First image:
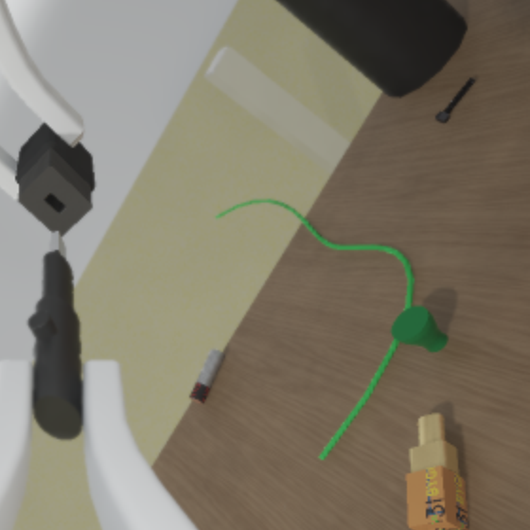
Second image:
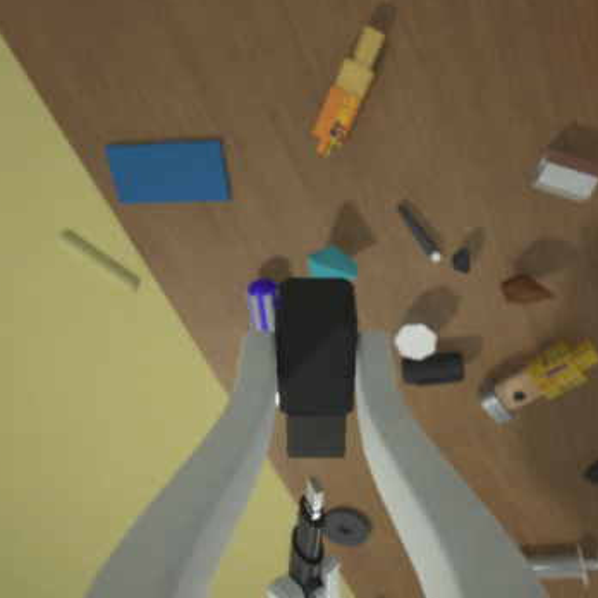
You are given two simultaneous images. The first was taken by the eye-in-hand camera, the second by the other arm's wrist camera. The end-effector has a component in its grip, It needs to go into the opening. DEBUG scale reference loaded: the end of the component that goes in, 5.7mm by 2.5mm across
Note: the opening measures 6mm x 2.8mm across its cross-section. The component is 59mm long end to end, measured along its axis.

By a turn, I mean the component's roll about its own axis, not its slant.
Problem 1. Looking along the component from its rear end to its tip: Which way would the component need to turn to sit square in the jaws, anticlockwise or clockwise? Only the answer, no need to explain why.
clockwise
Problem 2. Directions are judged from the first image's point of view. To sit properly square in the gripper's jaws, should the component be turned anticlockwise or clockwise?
clockwise
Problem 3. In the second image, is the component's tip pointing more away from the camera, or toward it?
toward
